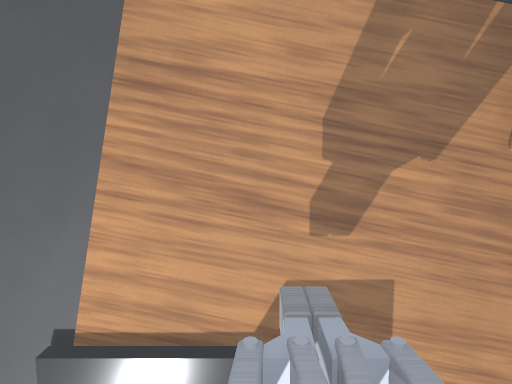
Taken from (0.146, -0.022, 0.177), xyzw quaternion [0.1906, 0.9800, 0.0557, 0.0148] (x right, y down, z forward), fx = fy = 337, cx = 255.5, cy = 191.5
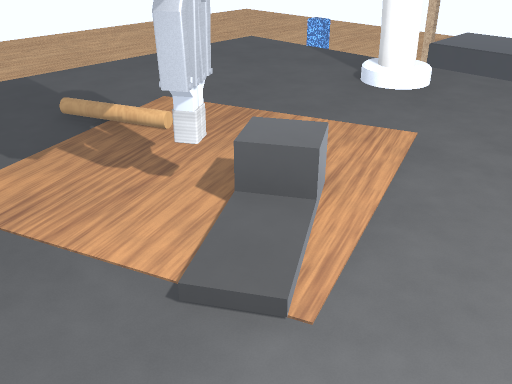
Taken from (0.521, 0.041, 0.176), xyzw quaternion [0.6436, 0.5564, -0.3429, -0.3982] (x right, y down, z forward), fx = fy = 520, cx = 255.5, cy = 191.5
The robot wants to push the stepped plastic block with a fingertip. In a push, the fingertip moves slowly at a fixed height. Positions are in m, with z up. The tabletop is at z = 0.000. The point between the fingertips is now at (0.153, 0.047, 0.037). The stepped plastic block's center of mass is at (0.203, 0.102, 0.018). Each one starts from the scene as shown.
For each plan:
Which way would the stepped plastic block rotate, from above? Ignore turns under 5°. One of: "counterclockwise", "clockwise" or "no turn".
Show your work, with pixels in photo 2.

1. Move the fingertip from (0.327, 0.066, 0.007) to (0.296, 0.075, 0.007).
Center of mass: (275, 186)
Path: (247, 322) to (255, 282)
Looking along the push, its line passes 0.001 m left of the center of mass.
That leaves almost no lever to turn it.
Answer: no turn

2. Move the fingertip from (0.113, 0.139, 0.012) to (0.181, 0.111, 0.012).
Center of mass: (275, 186)
Path: (298, 144) to (282, 179)
Looking along the push, its line passes 0.001 m left of the center of mass.
That leaves almost no lever to turn it.
Answer: no turn

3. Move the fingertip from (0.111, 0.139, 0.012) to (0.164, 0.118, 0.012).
Center of mass: (275, 186)
Path: (297, 143) to (285, 170)
The line of the push goes through the center of mass.
That leaves almost no lever to turn it.
Answer: no turn

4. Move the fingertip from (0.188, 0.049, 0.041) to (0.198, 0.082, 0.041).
Center of mass: (275, 186)
Path: (196, 151) to (245, 153)
The line of the push goes through the center of mass.
That leaves almost no lever to turn it.
Answer: no turn
